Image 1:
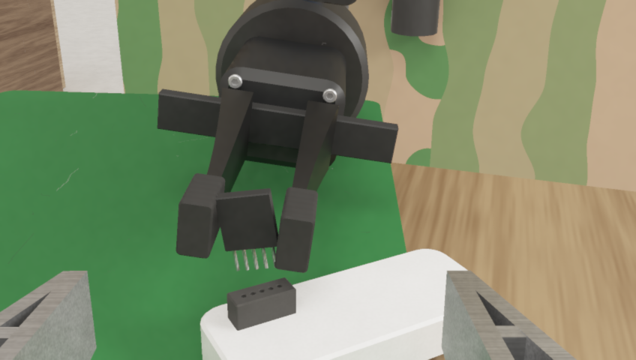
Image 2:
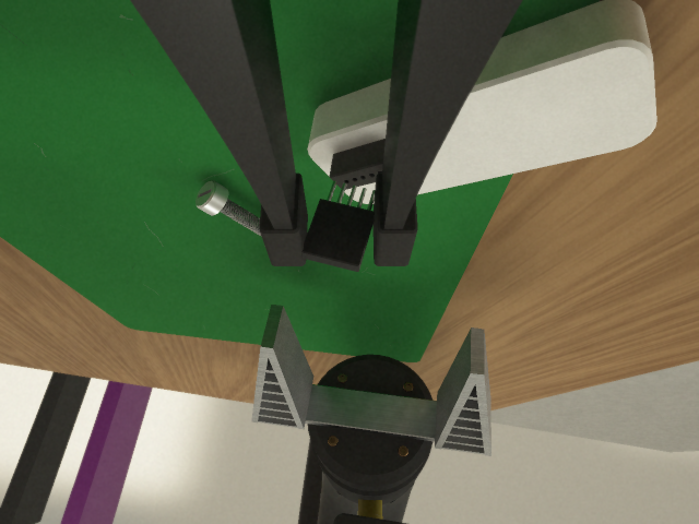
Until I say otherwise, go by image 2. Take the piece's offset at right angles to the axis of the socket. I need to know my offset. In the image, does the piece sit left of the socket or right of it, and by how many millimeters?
Left of it, 1.7 mm
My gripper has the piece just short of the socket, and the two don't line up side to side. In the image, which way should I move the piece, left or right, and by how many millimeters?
Right, 1.7 mm
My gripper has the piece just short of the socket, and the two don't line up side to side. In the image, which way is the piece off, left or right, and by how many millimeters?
Left, 1.7 mm
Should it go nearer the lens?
No
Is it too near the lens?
Yes
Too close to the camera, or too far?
Too close.
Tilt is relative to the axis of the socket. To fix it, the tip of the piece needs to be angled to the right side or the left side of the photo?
It needs to be angled to the left side.
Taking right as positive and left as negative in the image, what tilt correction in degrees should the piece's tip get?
-9°
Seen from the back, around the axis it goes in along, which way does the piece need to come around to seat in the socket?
Counterclockwise
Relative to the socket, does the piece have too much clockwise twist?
Yes.
